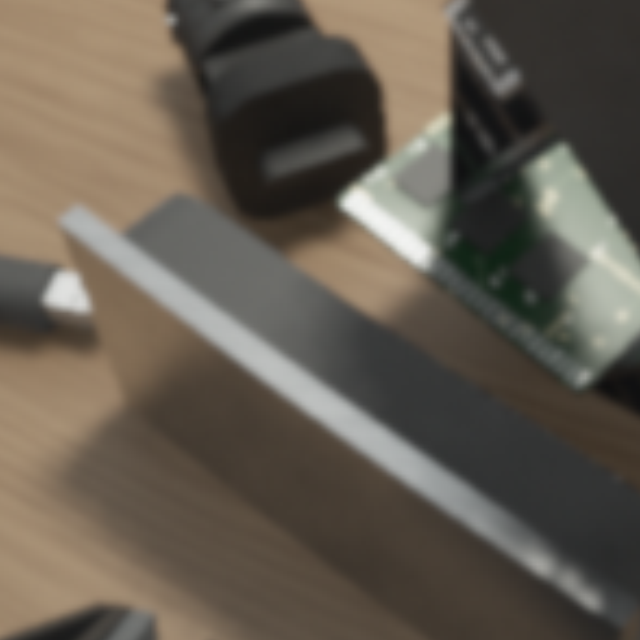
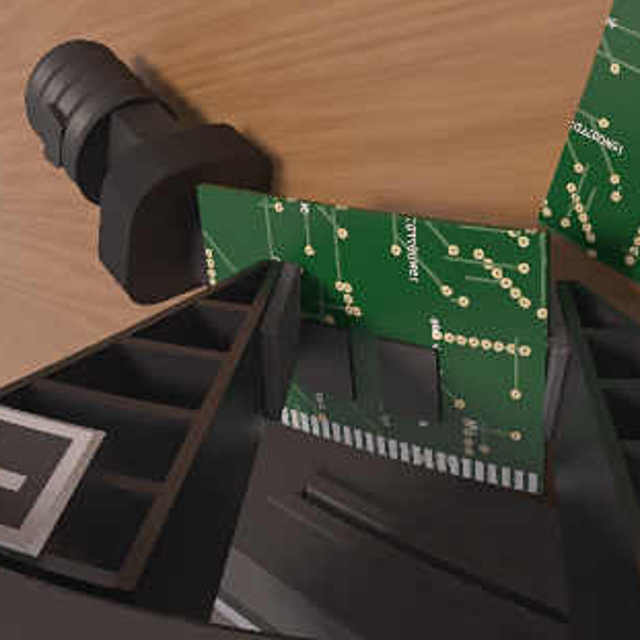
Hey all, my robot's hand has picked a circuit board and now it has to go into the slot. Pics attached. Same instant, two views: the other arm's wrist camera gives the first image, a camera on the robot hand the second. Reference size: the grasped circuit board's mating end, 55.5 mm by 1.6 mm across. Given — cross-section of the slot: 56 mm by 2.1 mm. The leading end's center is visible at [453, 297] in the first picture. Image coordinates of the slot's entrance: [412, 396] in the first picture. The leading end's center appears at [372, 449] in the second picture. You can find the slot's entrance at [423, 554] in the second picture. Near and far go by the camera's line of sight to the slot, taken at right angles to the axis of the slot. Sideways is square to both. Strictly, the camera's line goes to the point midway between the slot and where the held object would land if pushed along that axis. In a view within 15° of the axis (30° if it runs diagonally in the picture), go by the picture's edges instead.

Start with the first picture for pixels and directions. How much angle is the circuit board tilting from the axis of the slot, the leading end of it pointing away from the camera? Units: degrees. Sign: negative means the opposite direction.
0

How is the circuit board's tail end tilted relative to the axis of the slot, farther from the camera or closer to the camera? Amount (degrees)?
0°

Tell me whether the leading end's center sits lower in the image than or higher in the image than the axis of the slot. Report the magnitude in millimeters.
7 mm higher

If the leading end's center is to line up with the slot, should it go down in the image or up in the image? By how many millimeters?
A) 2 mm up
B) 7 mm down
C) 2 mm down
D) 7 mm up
B

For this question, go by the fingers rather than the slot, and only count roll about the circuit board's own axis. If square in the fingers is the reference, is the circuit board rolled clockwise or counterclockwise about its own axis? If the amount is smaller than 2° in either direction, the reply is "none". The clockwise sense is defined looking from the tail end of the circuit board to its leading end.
Clockwise

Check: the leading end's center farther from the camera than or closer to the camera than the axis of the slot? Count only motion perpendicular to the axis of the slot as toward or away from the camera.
Farther

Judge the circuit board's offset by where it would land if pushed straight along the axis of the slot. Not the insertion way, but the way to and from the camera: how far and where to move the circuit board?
3 mm closer to the camera

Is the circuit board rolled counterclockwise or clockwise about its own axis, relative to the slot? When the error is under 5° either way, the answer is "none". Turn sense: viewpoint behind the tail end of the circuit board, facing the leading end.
Counterclockwise
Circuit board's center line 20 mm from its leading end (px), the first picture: [526, 230]
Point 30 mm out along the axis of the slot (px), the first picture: [527, 287]
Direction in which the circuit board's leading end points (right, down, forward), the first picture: [-0.58, 0.56, -0.60]
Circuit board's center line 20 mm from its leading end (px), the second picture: [361, 342]
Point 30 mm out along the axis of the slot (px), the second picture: [412, 413]
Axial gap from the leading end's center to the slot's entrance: 20 mm
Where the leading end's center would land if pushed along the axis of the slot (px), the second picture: [381, 537]
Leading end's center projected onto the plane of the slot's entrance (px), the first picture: [375, 368]
